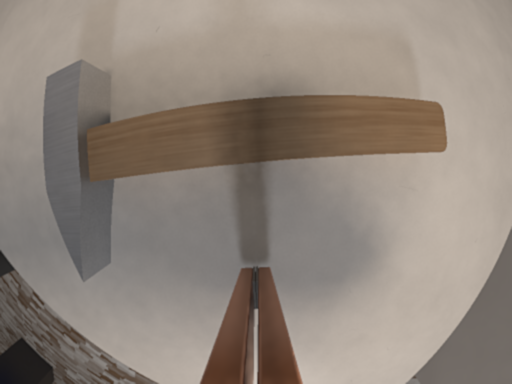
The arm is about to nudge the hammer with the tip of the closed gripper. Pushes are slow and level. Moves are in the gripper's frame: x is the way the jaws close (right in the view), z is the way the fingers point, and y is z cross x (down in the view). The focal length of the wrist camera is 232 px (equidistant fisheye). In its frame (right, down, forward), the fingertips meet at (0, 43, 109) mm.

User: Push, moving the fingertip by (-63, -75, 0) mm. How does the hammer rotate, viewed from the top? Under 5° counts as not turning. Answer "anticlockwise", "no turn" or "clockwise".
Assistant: anticlockwise

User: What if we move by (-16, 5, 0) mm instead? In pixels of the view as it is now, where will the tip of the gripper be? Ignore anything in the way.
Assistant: (225, 288)

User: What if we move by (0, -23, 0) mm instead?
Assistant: (254, 235)

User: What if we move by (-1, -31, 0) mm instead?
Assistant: (251, 218)
